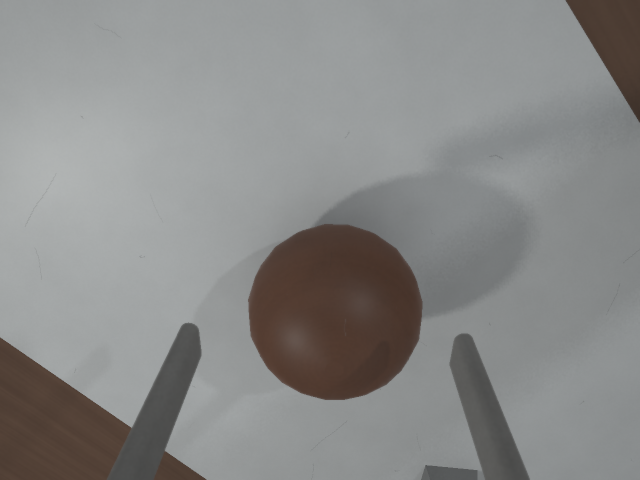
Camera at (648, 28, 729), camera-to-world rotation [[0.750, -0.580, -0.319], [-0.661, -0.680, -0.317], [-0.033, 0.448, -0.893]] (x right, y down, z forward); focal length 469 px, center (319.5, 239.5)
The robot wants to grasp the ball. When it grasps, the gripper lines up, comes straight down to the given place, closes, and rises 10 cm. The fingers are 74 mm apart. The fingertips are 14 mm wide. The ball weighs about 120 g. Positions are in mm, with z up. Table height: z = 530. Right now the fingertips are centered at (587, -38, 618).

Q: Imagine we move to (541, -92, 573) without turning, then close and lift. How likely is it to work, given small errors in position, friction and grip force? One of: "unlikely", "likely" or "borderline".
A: unlikely

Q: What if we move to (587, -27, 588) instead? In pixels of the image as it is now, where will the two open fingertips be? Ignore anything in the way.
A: (200, 263) and (413, 271)

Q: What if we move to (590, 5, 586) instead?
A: (136, 190) and (361, 197)

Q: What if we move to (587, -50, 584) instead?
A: (247, 298) and (447, 306)

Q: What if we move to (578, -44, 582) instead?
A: (221, 299) and (417, 307)
